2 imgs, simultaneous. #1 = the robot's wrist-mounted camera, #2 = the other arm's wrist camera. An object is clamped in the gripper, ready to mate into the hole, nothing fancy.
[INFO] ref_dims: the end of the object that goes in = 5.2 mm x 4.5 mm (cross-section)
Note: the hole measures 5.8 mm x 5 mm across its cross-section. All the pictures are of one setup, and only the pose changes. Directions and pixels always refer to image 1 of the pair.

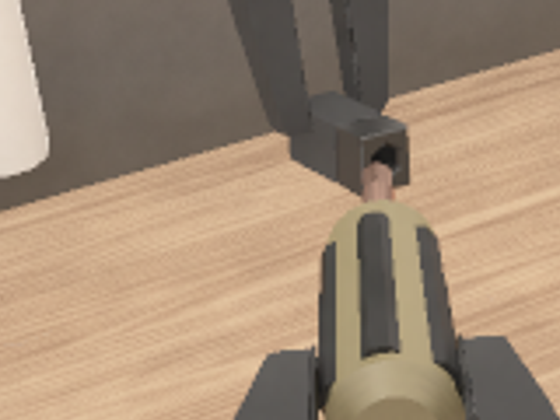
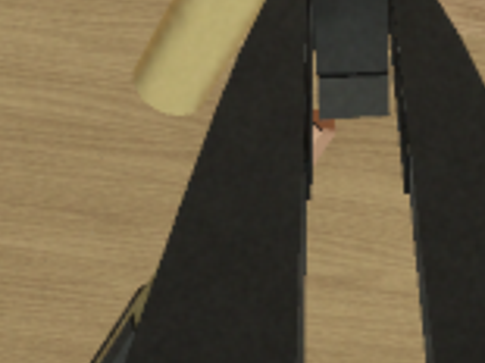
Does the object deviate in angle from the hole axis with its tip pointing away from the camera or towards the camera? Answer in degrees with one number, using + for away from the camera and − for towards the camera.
+28.3
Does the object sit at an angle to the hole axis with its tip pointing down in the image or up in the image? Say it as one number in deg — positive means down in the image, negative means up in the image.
-15.1
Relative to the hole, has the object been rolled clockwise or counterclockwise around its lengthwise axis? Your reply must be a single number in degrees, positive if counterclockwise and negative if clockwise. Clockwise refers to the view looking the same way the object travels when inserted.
0.0
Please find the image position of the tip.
(377, 176)
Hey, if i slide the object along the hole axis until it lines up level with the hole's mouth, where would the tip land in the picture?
(363, 169)
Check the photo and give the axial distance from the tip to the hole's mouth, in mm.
4 mm

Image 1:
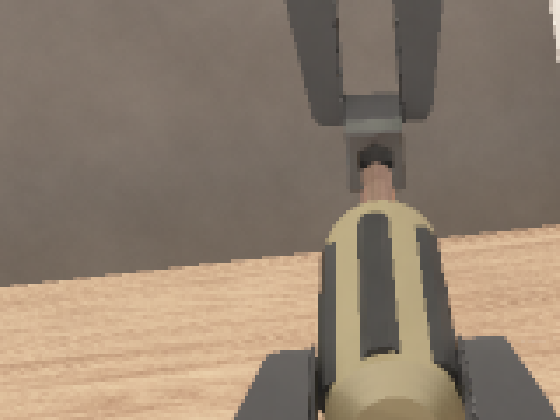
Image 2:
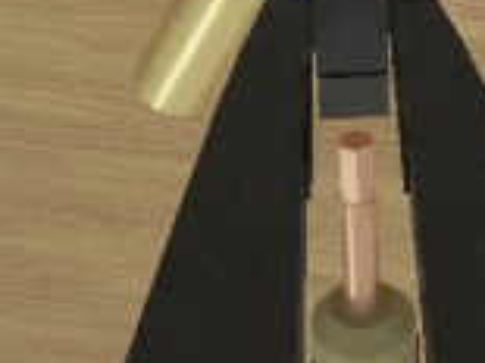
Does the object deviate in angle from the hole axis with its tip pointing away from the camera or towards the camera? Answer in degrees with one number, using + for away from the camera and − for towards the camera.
0.0
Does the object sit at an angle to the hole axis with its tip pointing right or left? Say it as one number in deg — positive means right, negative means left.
0.0
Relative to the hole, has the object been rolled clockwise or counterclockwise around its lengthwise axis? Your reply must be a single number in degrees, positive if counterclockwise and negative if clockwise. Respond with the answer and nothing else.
0.0
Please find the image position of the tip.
(377, 176)
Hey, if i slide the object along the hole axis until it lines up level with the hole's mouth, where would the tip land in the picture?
(376, 162)
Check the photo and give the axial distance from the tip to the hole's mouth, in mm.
8 mm

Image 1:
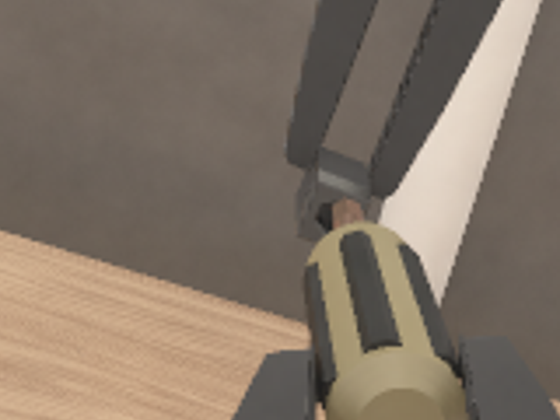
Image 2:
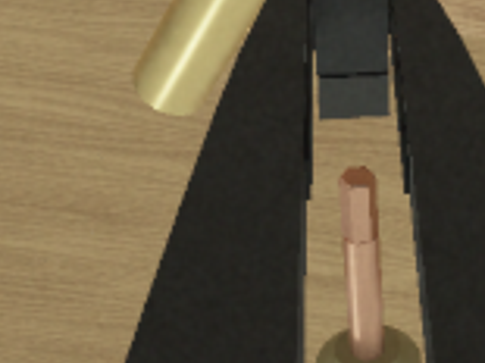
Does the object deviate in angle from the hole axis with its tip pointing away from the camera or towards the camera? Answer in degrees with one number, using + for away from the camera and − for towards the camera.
+2.2
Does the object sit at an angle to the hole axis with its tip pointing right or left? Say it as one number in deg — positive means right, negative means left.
-2.0
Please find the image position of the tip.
(346, 212)
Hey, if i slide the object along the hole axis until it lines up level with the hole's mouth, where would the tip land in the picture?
(344, 194)
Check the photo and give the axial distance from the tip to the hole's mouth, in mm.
10 mm

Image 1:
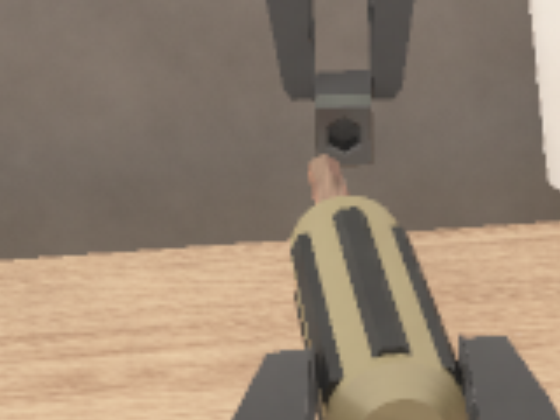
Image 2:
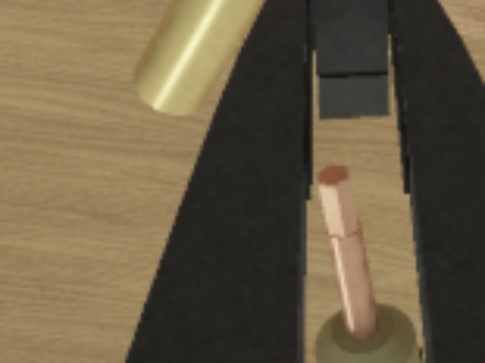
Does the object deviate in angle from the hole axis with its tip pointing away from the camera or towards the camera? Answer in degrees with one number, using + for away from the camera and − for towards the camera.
-1.0
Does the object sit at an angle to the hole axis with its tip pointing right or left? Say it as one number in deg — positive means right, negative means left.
-5.8
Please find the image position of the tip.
(323, 168)
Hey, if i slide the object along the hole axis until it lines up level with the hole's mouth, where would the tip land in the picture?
(323, 141)
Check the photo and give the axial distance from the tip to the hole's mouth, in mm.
15 mm
